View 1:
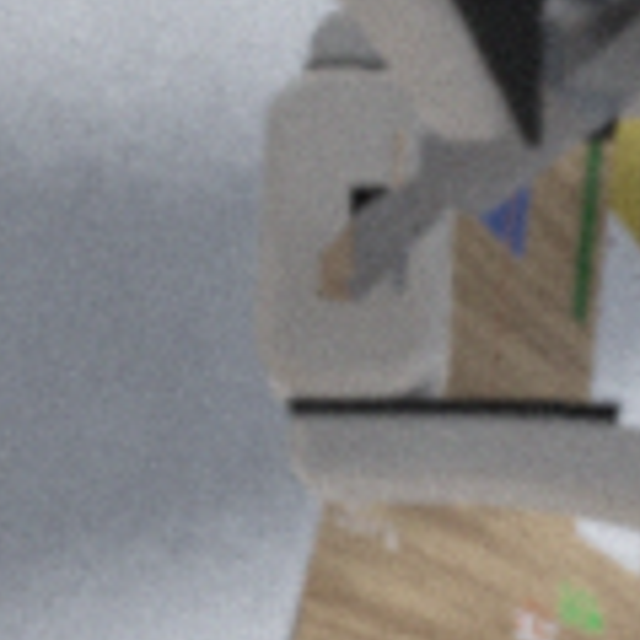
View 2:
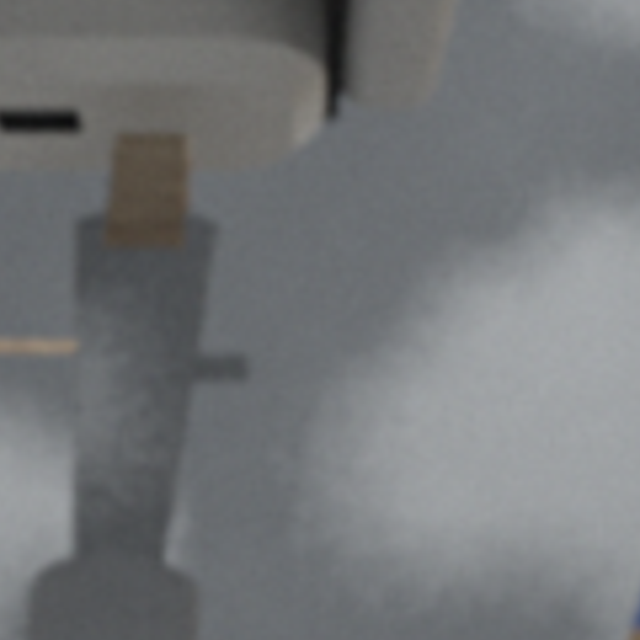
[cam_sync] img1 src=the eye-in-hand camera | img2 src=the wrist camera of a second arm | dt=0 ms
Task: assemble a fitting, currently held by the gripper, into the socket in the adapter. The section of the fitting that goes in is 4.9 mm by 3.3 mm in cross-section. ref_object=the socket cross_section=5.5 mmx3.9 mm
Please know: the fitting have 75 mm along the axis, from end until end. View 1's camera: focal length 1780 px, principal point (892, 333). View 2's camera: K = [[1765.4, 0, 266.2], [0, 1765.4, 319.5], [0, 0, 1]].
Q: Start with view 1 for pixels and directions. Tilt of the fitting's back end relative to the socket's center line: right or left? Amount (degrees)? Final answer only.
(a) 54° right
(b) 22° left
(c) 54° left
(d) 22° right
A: d

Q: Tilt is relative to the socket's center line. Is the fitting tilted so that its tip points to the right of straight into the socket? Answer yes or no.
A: no

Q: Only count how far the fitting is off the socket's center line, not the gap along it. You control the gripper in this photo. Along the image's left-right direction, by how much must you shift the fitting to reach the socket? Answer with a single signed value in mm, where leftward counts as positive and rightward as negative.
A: -4.3 mm

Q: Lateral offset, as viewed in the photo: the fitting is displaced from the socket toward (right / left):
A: Left

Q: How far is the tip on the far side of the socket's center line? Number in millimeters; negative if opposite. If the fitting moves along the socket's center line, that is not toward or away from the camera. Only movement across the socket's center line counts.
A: -6.5

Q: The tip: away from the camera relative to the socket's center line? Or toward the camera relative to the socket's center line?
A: Toward

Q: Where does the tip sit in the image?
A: (335, 277)

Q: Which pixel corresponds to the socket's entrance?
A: (369, 210)

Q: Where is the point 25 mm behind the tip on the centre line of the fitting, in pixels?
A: (430, 194)

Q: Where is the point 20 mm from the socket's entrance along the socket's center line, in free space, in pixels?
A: (358, 135)

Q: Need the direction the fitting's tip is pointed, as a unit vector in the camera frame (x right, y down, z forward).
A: [-0.57, 0.26, 0.78]

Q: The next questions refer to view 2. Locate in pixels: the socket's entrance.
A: (37, 120)

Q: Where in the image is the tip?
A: (153, 149)

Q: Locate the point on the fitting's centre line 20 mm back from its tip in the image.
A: (132, 395)

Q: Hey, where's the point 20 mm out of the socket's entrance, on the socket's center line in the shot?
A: (25, 425)

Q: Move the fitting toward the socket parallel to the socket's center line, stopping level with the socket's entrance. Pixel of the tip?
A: (153, 138)

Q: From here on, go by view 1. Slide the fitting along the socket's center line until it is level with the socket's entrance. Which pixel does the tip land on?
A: (336, 279)

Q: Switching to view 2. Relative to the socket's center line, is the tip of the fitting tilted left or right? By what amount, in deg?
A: 3° right

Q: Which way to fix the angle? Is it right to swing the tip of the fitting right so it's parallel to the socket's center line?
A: No
